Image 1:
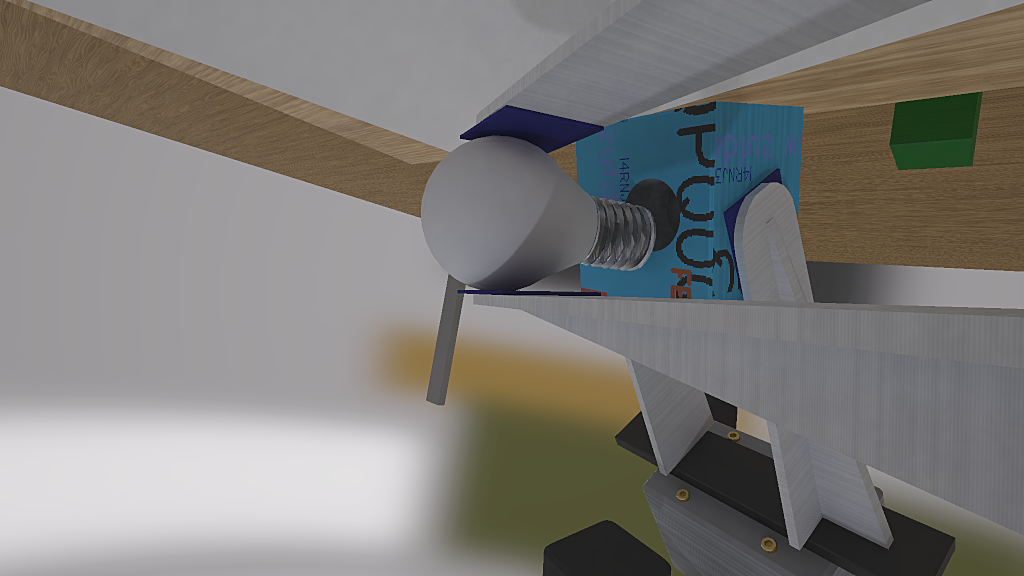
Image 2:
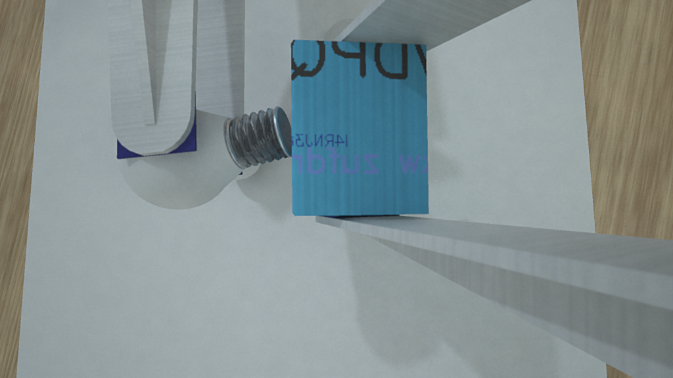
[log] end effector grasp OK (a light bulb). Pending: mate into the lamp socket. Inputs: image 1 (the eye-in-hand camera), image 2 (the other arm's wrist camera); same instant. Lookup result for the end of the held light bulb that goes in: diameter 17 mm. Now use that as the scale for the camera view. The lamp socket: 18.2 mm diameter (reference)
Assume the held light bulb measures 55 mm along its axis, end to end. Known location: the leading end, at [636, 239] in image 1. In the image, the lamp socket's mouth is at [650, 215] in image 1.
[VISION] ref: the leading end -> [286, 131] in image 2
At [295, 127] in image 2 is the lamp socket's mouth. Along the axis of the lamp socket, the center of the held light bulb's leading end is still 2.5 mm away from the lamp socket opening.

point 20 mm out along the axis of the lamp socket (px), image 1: [590, 222]
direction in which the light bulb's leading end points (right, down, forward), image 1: [0.91, 0.10, 0.39]
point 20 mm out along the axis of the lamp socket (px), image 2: [234, 127]
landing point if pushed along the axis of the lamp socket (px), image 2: [294, 131]
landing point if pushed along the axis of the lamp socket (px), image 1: [643, 238]
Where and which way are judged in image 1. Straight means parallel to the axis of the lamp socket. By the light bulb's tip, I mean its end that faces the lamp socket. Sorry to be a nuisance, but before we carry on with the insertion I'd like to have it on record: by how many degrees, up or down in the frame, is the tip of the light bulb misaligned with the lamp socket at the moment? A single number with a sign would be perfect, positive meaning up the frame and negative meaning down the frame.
-15°
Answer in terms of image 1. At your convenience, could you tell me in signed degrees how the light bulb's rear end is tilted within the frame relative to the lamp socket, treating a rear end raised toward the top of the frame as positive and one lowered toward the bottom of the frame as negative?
+15°
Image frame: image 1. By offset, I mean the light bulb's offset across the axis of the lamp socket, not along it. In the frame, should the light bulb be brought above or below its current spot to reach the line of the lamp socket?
Above
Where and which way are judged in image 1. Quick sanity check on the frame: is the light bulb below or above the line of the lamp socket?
Below
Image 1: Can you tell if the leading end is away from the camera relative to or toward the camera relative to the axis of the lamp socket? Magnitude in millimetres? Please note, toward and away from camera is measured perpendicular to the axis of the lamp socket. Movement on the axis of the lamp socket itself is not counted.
away, 3 mm
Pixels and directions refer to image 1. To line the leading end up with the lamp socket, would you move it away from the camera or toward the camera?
toward
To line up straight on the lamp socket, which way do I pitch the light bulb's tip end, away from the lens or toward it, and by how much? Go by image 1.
Away from the lens, 10°
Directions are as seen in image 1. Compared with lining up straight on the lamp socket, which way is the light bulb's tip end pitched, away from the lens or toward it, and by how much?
Toward the lens, 10°
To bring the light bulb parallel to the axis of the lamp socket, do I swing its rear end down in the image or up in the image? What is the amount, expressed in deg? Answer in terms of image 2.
up, 14 degrees
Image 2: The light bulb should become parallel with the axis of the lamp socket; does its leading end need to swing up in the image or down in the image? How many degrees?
down, 14 degrees
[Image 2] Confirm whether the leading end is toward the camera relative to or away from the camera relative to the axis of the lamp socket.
toward
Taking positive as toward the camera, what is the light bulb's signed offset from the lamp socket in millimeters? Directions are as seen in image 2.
+6 mm
